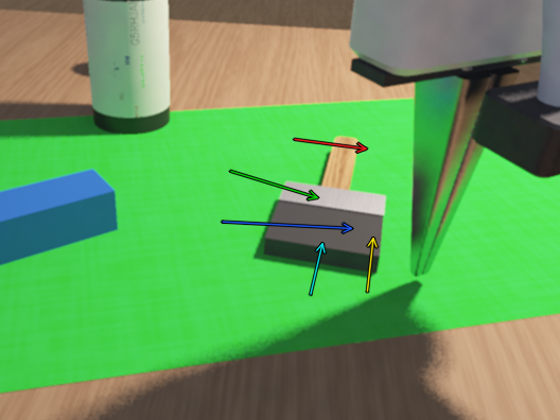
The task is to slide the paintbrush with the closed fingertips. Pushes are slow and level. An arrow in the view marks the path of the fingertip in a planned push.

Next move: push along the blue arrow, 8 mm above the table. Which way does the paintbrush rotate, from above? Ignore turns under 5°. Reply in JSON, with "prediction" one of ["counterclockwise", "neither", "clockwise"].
{"prediction": "counterclockwise"}
